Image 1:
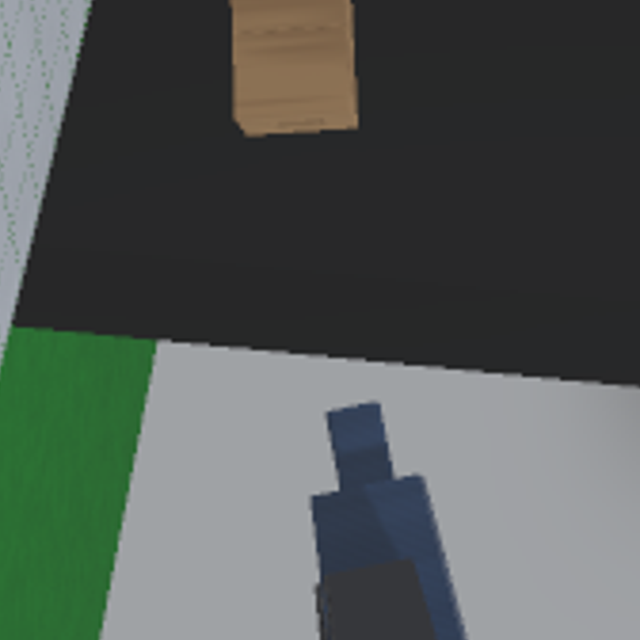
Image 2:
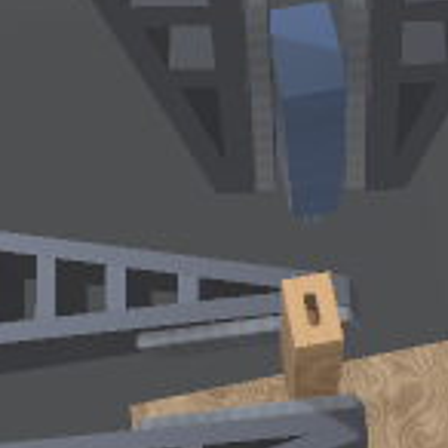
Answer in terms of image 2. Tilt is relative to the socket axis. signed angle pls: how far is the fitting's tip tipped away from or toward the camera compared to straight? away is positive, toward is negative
-8°
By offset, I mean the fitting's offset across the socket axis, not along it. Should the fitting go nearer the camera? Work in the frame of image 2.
Yes
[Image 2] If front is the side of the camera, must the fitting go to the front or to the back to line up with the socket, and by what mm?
To the front, 3.5 mm.
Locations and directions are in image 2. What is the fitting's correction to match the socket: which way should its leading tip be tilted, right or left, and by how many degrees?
Left, 2 degrees
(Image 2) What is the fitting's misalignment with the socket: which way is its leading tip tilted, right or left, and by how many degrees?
Right, 2 degrees
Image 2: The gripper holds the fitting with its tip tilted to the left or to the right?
The tip is tilted to the right.
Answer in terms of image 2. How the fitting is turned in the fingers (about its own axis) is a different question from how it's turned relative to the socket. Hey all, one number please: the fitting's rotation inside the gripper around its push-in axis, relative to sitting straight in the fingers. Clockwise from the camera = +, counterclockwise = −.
-10°
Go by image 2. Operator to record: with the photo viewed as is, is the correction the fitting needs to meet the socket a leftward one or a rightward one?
Rightward
